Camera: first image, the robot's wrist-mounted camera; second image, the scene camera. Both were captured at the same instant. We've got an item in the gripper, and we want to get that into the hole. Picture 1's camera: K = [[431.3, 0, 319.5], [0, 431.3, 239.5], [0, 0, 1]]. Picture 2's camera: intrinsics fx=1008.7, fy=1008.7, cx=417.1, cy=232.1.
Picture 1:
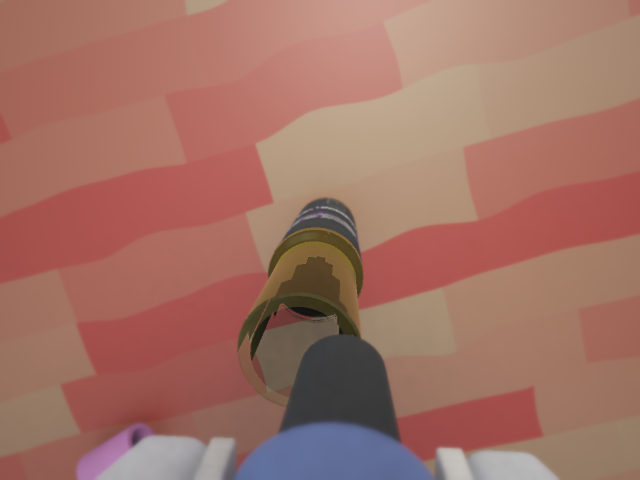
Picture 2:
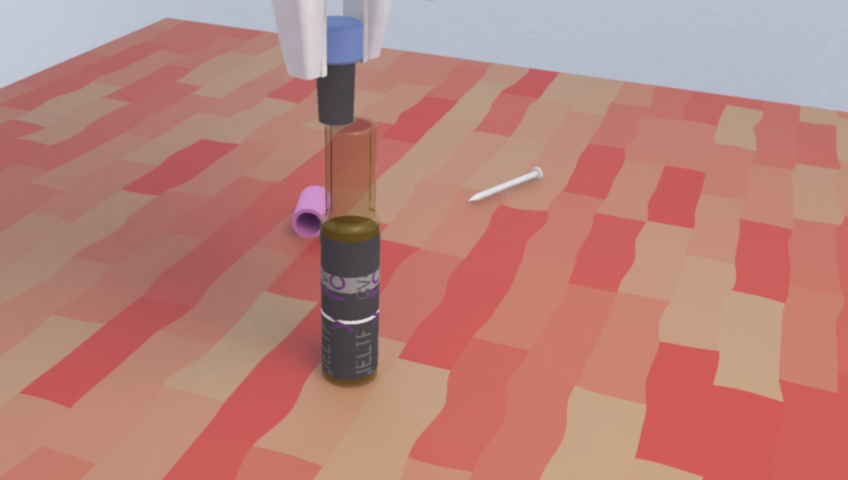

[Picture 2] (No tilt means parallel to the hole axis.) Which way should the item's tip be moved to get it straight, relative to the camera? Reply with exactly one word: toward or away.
away
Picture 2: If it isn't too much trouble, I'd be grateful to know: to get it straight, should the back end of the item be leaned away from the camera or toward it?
Toward
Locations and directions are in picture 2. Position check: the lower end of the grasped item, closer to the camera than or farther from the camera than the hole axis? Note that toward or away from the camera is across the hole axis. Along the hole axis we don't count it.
Closer
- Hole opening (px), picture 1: (299,353)
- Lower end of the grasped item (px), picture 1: (342,374)
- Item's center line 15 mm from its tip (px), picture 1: (338,454)
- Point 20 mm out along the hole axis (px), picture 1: (279,450)
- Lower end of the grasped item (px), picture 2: (336,120)
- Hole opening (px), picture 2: (350,124)
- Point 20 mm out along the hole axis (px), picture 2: (351,68)
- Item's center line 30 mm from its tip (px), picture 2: (335,32)
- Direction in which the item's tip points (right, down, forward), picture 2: [-0.02, 0.91, 0.41]
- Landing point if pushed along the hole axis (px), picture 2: (336,128)
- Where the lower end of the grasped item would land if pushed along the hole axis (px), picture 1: (342,364)
